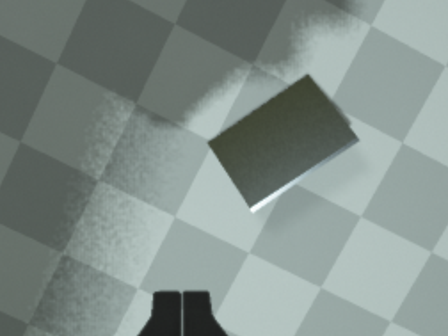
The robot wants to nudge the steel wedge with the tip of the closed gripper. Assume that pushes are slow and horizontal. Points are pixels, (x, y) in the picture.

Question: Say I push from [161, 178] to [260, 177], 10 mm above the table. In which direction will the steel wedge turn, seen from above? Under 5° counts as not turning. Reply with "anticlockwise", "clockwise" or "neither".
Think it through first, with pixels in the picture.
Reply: In the picture, it goes mostly right.
The center of mass is at [284, 148].
The push's line passes below the center of mass.
Pushing right, below the center of mass, turns it counterclockwise.
Answer: anticlockwise
